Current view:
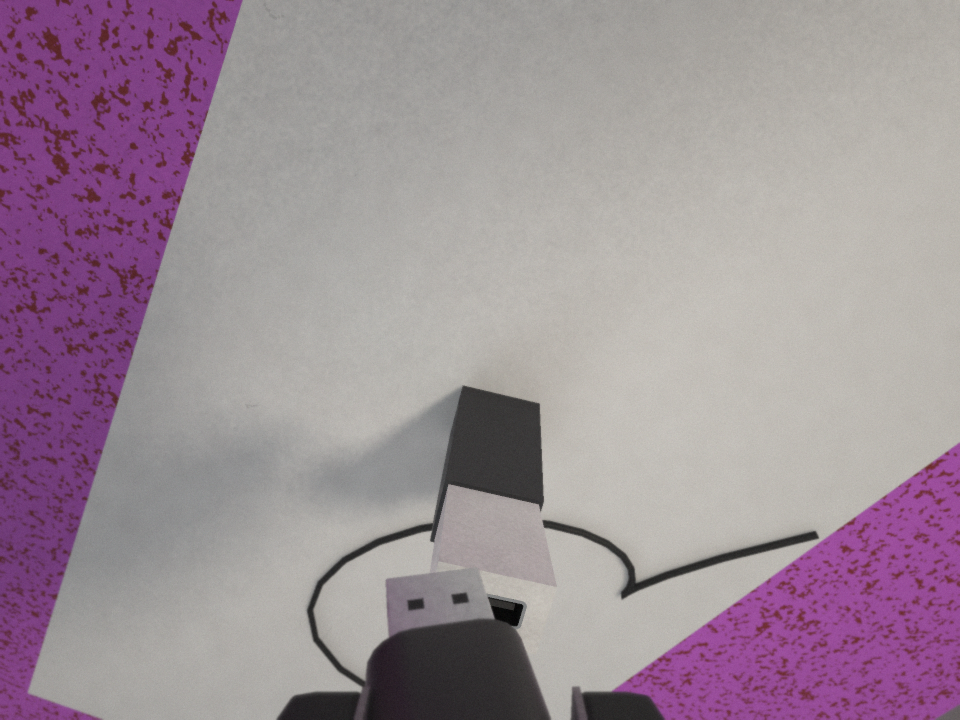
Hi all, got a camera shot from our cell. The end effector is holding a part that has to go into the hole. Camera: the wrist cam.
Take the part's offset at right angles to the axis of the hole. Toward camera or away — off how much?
23 mm toward the camera.
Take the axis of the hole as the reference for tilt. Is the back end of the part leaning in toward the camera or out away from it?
away
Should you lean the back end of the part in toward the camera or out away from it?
toward
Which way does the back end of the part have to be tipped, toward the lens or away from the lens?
Toward the lens
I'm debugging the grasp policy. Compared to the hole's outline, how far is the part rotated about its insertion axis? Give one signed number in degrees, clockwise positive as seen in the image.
-14°
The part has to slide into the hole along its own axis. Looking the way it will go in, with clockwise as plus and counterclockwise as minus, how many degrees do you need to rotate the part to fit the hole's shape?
+14°
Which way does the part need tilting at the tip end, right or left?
Right
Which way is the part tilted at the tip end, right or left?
Left
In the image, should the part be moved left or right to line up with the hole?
Right
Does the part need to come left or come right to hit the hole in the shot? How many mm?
Right, 9 mm
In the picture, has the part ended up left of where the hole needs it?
Yes
